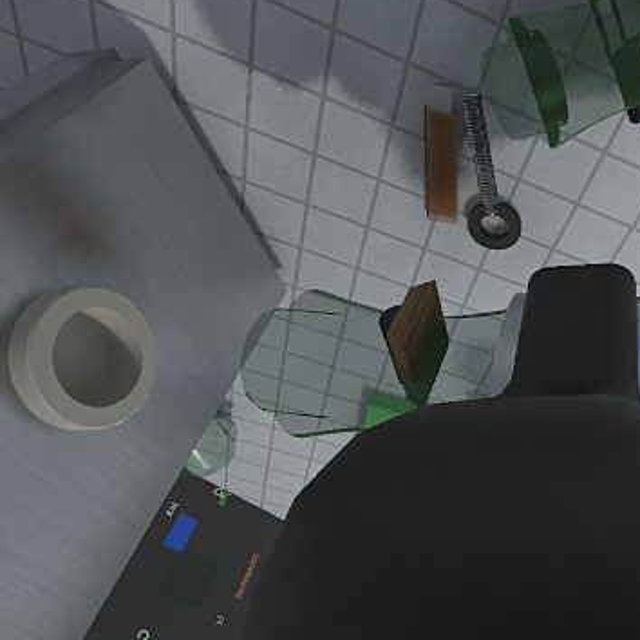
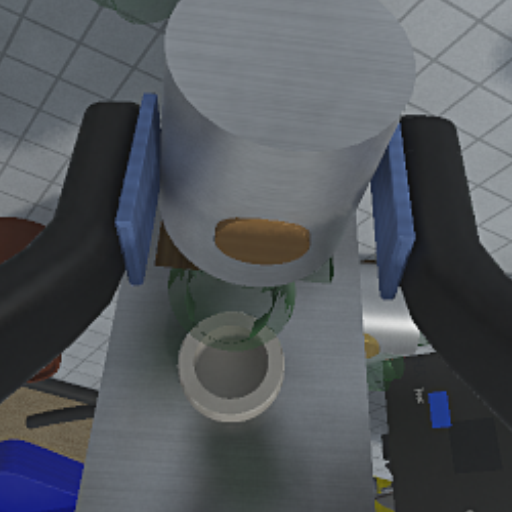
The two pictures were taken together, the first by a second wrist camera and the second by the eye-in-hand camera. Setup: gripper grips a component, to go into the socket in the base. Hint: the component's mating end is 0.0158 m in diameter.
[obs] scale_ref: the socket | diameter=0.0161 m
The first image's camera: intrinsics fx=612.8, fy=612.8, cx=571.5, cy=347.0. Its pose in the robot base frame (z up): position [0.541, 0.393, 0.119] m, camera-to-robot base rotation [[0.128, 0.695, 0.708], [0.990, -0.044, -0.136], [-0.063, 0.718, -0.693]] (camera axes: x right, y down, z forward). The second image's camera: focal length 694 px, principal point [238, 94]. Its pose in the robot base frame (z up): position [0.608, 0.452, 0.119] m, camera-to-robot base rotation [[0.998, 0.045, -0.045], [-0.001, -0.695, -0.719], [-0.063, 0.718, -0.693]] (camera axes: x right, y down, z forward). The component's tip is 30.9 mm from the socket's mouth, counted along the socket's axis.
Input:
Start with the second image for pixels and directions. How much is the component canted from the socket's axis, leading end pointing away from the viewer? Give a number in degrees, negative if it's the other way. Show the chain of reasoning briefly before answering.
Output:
Leading end at [228, 301]
50 mm back along its center line: [267, 144]
If it were straight, that would be at [224, 115]
The difference has a component of 27.0 px toward the viewer
At about 5.92 px/mm, that's 27.0 / 5.92 = 4.6 mm
Its tail end leans asin(4.6 / 50) = 5° that way, so its leading end points away from the viewer
Final answer: +5
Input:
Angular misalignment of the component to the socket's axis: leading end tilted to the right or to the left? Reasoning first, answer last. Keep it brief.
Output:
Leading end at [228, 301]
50 mm back along its center line: [267, 144]
If it were straight, that would be at [224, 115]
The difference has a component of 41.8 px to the right
At about 7.84 px/mm, that's 41.8 / 7.84 = 5.3 mm
Its tail end leans asin(5.3 / 50) = 6° that way, so its leading end points to the left
Final answer: left
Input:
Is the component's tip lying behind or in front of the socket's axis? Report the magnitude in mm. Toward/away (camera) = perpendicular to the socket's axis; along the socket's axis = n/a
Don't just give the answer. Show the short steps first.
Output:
The second image: leading end at [228, 301], socket at [231, 360]
The first image: leading end at [272, 359], socket at [101, 357]
Let g be the gap along the axis, d the offset away from the second image's camera, and s the offset to the right in the second image
s ≈ -0.2 mm
In the second image it looks 10.1 mm out along the axis: 0.39 g + 0.92 d = 10.1
In the first image it looks 20.6 mm out along the axis: 0.7 g + 0.46 d + 0.54 s = 20.6
Solving: g = 31.0 mm, d = -2.2 mm
Final answer: in front, 2.2 mm
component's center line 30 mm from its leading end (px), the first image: [464, 379]
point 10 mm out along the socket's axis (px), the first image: [156, 354]
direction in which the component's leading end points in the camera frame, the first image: [-0.99, -0.09, 0.11]
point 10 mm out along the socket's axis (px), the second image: [230, 340]
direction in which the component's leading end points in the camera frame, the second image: [-0.11, 0.62, 0.77]
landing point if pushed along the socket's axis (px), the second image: [230, 370]
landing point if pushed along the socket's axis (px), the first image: [92, 367]
